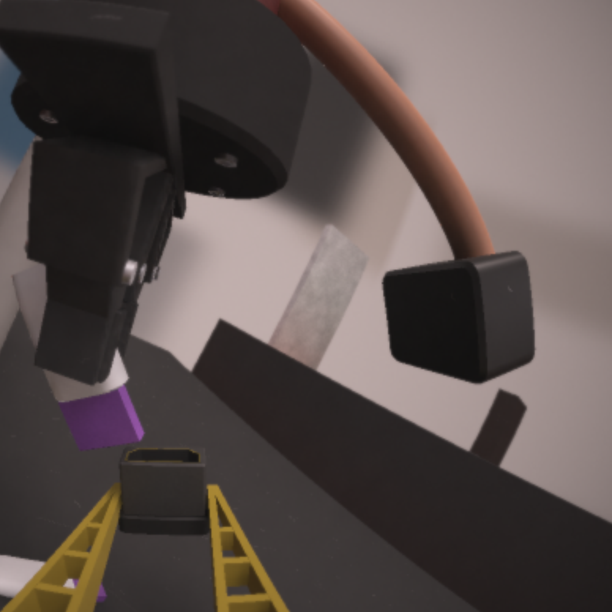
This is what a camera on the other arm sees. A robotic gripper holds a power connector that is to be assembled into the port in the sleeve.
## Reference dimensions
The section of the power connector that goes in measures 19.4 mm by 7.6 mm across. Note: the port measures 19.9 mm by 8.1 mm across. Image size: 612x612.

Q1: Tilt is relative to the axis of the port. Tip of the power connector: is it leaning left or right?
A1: Right.
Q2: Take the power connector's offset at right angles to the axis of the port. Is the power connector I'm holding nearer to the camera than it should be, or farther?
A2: It's farther than it should be.
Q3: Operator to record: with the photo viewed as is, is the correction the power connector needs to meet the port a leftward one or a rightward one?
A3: Rightward
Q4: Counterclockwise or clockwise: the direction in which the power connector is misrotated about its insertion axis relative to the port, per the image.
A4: clockwise
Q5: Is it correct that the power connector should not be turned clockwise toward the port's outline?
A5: Yes
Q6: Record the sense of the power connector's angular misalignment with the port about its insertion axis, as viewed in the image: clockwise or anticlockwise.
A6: clockwise
